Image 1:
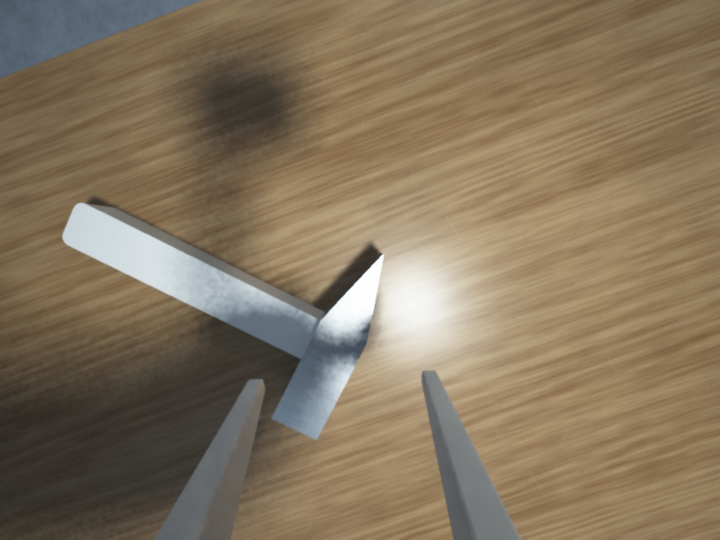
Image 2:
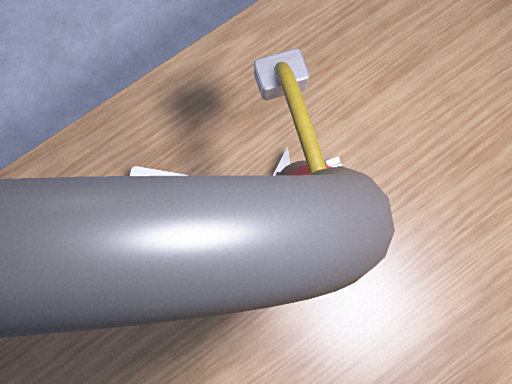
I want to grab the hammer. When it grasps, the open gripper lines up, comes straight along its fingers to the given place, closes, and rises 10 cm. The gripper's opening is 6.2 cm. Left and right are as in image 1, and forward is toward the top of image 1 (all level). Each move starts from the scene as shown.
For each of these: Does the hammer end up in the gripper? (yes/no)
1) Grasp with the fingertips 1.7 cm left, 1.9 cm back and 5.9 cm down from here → no
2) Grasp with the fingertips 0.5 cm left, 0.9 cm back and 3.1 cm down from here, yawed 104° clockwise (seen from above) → no
